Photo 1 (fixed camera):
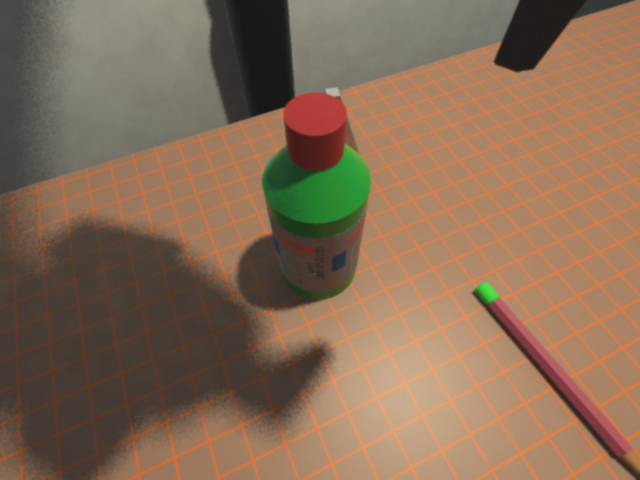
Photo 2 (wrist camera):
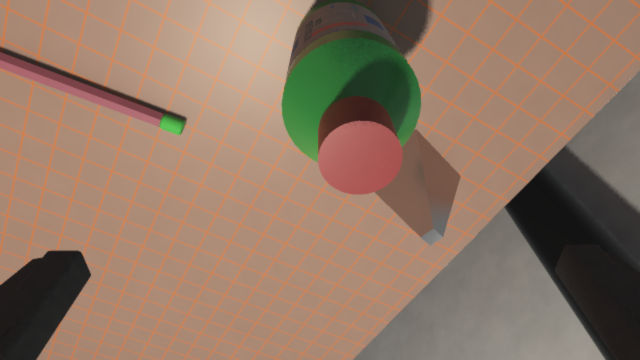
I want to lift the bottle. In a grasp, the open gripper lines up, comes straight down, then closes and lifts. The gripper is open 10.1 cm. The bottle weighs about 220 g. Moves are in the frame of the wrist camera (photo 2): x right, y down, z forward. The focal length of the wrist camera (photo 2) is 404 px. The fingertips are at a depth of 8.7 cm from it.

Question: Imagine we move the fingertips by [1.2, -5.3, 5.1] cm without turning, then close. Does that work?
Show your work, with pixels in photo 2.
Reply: Open fingertips: [208, 77] and [503, 74]
Their height above the table: 12.5 cm
Way in: clear.
Between the pads: nothing. They close 0.6 cm to the side of it.
Answer: No.
